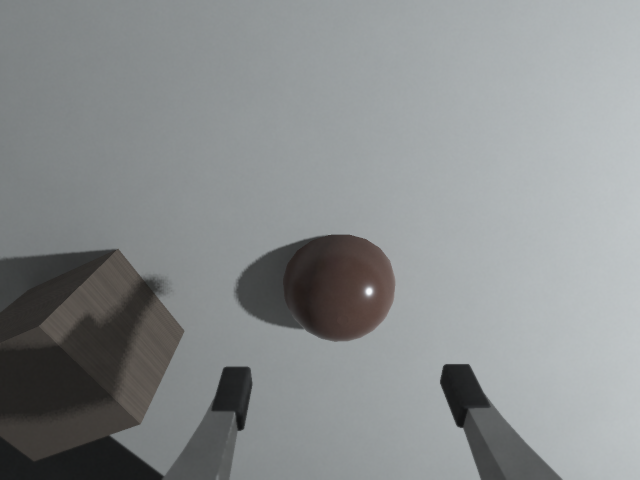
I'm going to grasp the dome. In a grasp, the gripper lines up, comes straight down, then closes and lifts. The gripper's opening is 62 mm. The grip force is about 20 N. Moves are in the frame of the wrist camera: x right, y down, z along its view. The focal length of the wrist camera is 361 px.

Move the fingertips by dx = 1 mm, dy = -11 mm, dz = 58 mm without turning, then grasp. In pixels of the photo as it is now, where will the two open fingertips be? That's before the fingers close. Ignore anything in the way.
(277, 308) and (403, 306)

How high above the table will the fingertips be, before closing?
20 mm

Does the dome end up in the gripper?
No.
